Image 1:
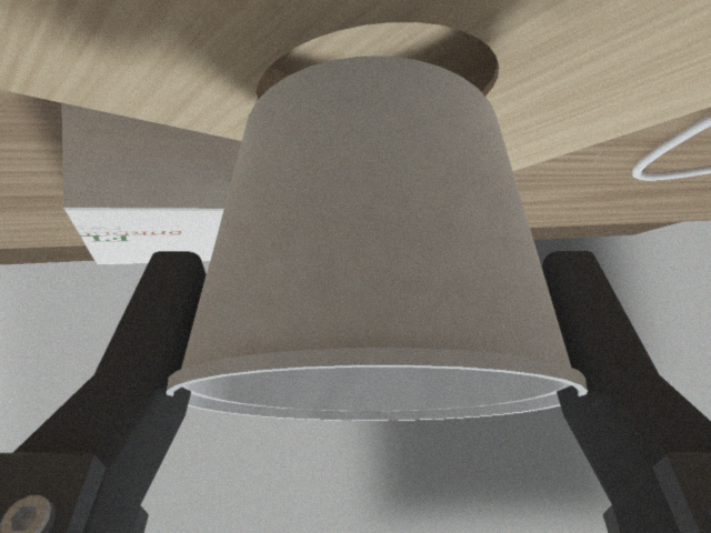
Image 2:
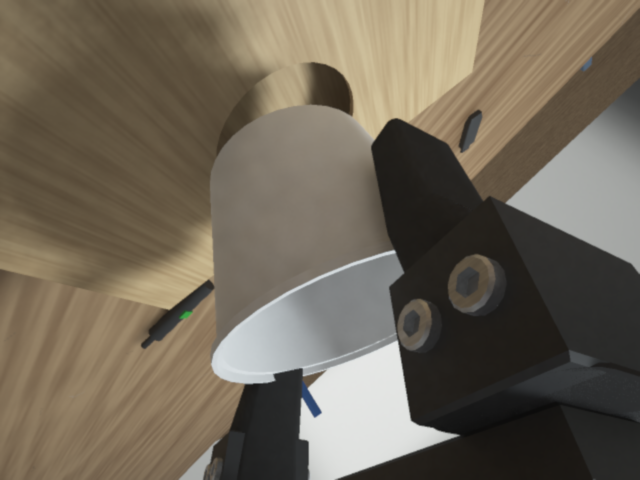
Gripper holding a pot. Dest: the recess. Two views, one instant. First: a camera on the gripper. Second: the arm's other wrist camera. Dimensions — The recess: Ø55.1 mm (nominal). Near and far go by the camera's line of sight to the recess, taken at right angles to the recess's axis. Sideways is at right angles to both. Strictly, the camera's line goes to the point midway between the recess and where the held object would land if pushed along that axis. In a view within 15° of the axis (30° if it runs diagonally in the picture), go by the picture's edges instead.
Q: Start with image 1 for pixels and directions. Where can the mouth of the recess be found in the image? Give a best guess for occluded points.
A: (376, 94)
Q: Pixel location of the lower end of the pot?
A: (371, 149)
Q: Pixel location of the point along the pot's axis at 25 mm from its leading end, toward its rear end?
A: (372, 257)
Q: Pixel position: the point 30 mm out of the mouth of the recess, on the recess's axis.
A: (389, 221)
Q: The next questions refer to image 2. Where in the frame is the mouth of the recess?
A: (290, 140)
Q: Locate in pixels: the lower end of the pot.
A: (294, 177)
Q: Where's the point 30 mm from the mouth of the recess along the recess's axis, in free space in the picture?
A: (340, 197)
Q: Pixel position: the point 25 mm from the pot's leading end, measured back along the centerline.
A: (319, 238)
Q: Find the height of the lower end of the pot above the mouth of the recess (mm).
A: 15.7
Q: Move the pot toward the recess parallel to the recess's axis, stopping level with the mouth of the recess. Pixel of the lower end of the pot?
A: (269, 148)
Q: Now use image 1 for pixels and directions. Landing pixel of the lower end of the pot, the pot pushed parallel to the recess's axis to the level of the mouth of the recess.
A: (364, 79)
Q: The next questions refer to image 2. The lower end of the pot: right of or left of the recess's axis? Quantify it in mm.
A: 7.0 mm left
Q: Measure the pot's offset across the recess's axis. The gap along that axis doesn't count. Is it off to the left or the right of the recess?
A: left
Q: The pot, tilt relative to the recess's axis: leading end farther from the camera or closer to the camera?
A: Farther
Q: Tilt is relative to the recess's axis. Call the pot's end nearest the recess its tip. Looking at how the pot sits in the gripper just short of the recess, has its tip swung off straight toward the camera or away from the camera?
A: Its tip has swung 9° away from the camera.
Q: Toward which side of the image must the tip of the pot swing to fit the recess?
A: Left
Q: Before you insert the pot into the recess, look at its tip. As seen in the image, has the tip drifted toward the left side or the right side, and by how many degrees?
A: The right side, 13 degrees
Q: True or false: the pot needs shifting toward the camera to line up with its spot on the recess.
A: False
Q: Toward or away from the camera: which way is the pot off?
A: Toward the camera
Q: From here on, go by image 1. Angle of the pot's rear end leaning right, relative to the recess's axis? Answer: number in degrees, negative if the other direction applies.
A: -4
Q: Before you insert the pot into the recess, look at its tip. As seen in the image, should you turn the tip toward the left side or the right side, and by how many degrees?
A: The left side, 4 degrees
